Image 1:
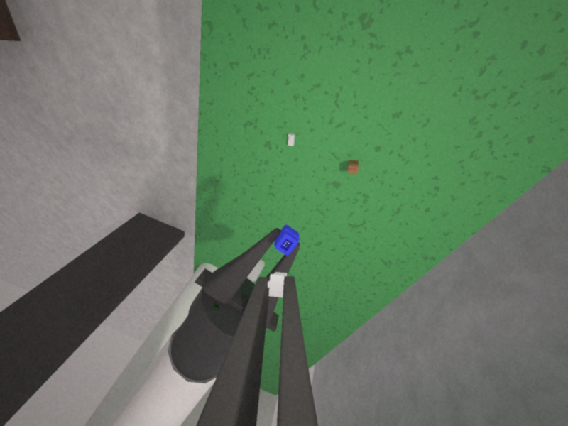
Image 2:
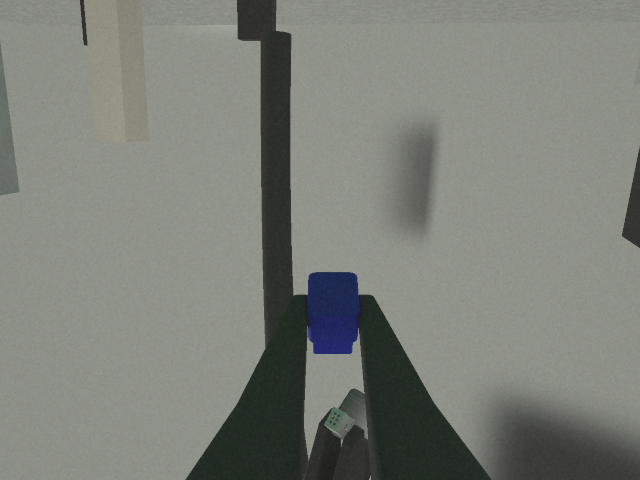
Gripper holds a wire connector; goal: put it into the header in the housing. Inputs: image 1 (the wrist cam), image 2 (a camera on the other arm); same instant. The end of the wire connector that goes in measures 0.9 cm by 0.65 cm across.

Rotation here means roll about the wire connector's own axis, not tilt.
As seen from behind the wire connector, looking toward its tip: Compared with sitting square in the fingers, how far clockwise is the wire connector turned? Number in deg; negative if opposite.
6

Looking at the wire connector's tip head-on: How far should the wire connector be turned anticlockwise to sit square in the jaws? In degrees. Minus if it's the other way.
-6

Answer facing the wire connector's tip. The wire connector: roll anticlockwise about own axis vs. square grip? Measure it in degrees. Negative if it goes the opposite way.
6
